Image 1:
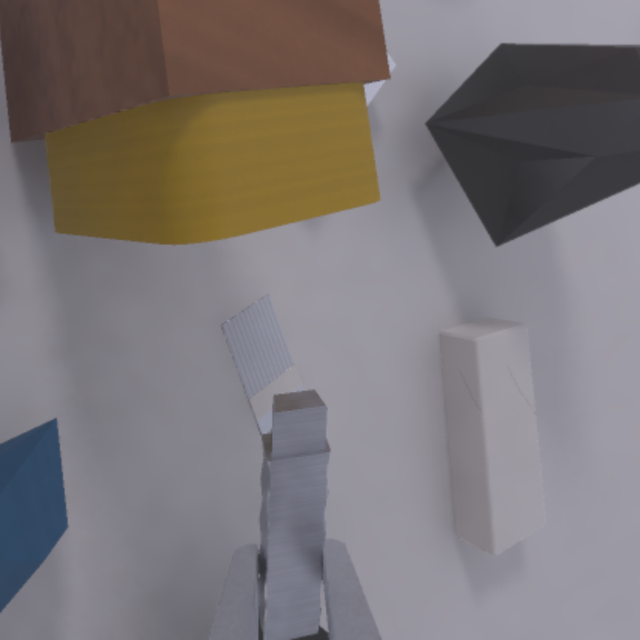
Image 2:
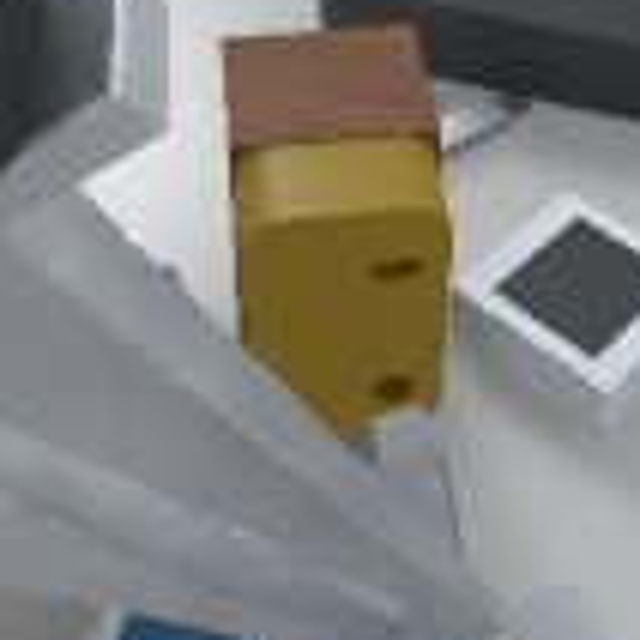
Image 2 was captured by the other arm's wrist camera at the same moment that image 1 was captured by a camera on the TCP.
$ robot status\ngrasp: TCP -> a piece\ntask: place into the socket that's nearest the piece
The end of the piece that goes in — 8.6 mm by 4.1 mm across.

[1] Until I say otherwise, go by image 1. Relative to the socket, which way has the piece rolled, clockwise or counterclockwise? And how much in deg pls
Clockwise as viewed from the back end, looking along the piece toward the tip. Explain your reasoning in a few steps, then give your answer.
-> Across its tip, its midline runs from (271, 404) to (323, 396)
Matched to the socket, that would run from (276, 411) to (317, 389)
So it's rolled about 25° counterclockwise
Answer: Counterclockwise, 25°

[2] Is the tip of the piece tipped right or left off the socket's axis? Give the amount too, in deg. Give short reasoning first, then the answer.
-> Tip at (297, 400)
30 mm back along its center line: (291, 555)
If it were straight, that would be at (324, 601)
The difference has a component of 29.1 px left
At about 6.26 px/mm, that's 29.1 / 6.26 = 4.6 mm
Its back end leans asin(4.6 / 30) = 9° that way, so its tip points right
Answer: Right, 9°

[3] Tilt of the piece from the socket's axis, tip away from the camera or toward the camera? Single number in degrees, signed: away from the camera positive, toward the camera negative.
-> -18

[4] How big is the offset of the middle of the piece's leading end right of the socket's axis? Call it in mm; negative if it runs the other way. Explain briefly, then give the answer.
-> Tip at (297, 400), socket at (292, 208)
Gap along the axis ≈ 29.5 mm
Pushed straight in, it lands at (272, 211)
Its miss has a component of 20.6 px left
Scale that way ≈ 6.2 px/mm
Offset = 20.6 / 6.2 = 3.3 mm
Answer: -3.3
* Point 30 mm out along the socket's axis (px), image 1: (318, 397)
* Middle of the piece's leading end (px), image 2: (401, 413)
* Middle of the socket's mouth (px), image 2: (395, 270)
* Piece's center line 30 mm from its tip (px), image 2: (440, 616)
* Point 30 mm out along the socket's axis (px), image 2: (424, 410)
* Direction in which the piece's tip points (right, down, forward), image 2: [-0.20, -0.81, 0.55]
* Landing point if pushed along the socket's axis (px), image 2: (376, 275)
